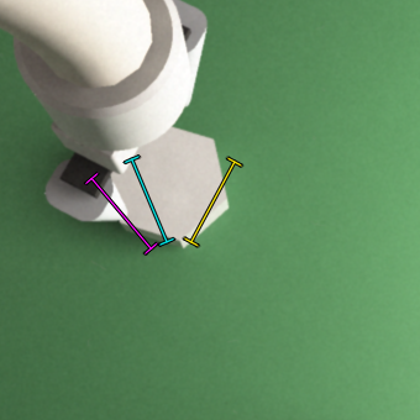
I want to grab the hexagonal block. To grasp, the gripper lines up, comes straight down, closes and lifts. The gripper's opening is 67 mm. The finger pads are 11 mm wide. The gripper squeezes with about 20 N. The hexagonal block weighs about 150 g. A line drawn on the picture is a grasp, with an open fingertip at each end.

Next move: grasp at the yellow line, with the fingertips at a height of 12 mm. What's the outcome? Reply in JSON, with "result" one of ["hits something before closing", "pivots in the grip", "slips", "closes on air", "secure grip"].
{"result": "hits something before closing"}
